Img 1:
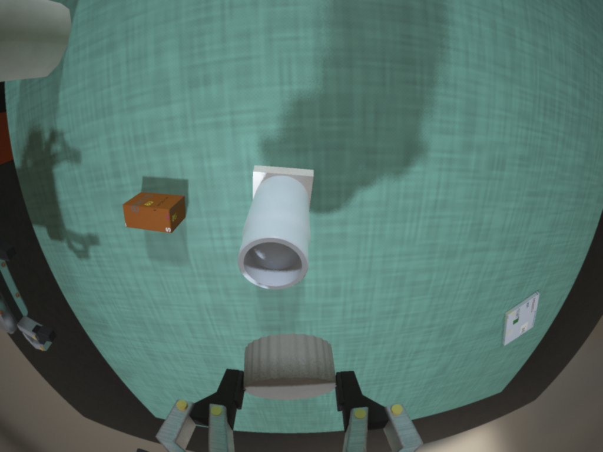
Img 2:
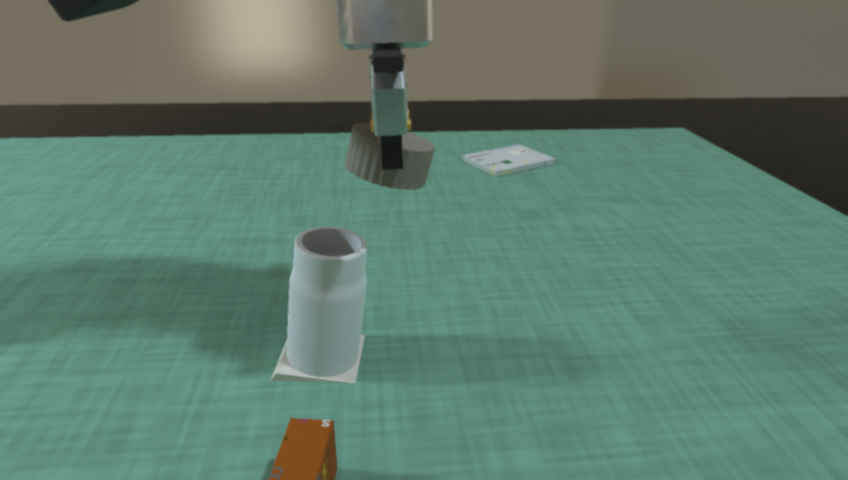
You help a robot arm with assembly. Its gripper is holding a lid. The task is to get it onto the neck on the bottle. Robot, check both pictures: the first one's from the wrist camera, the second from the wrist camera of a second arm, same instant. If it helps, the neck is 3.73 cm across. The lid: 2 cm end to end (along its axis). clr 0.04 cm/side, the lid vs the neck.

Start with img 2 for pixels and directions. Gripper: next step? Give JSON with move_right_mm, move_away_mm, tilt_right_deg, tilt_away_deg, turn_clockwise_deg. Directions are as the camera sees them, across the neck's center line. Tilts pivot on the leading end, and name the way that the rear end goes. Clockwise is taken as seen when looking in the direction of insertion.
{"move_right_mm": -23.7, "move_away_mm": -8.8, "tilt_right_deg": -7, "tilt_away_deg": -4, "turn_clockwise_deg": 0}
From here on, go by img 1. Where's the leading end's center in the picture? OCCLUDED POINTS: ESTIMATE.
[288, 352]
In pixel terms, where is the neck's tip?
[272, 265]
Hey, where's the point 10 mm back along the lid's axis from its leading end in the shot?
[289, 371]
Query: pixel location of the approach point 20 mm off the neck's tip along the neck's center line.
[269, 294]
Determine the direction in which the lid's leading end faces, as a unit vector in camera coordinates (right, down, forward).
[-0.06, -0.64, 0.76]
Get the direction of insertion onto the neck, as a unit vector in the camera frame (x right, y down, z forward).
[0.00, -0.54, 0.84]
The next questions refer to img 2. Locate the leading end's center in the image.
[385, 173]
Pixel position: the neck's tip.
[331, 241]
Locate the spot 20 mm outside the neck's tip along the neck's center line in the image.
[334, 206]
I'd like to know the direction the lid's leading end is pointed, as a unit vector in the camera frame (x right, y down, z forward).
[-0.26, 0.89, 0.38]
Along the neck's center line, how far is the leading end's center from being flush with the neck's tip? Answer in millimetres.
37.0 mm
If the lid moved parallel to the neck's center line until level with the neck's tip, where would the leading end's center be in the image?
[377, 238]
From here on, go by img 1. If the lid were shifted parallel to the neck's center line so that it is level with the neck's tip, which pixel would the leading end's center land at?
[290, 296]
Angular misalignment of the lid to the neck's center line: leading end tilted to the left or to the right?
Left
